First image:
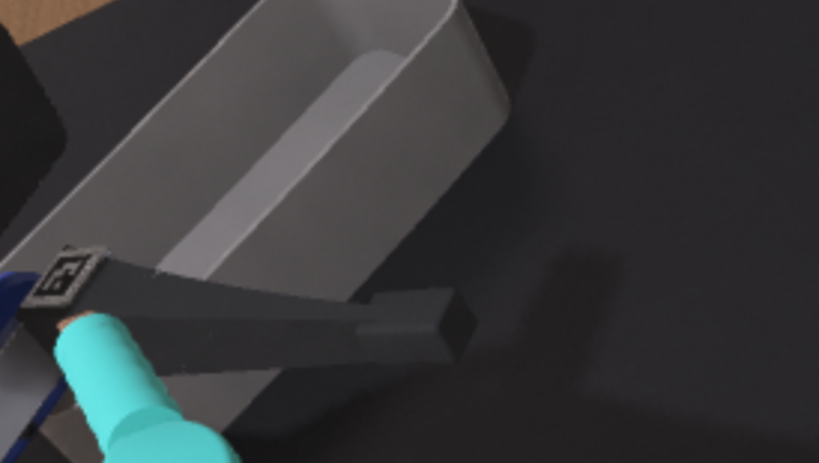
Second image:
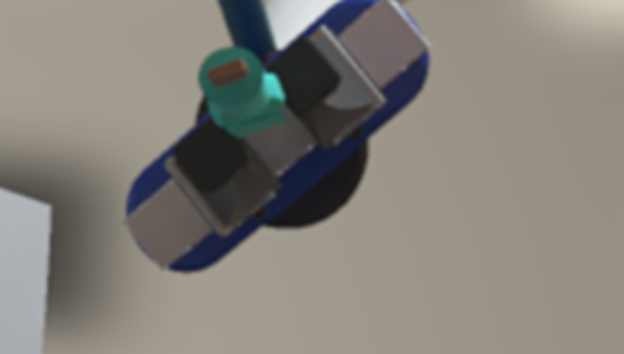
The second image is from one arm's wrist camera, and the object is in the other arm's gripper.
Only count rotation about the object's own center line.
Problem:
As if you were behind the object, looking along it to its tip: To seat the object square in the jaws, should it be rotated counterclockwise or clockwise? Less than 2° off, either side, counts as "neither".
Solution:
clockwise
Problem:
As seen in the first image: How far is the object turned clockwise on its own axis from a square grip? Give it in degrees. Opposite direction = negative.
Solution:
-20
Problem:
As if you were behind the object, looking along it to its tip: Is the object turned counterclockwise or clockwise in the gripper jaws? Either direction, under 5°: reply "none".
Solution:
counterclockwise
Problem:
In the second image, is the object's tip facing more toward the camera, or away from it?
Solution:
toward
